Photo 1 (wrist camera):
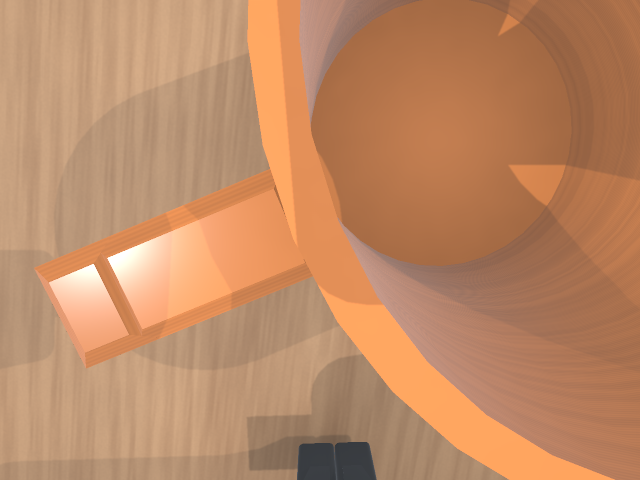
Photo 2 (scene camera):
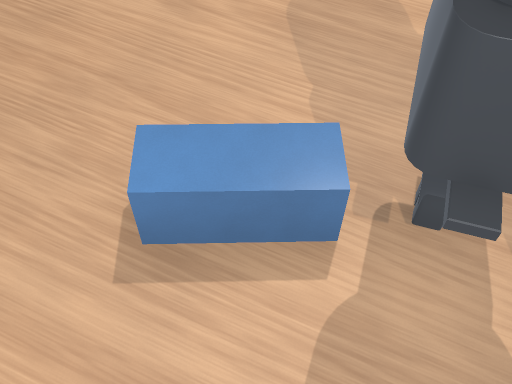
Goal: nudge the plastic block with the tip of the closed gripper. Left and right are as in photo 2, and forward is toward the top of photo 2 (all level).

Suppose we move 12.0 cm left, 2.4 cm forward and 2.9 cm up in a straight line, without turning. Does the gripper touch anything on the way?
Yes
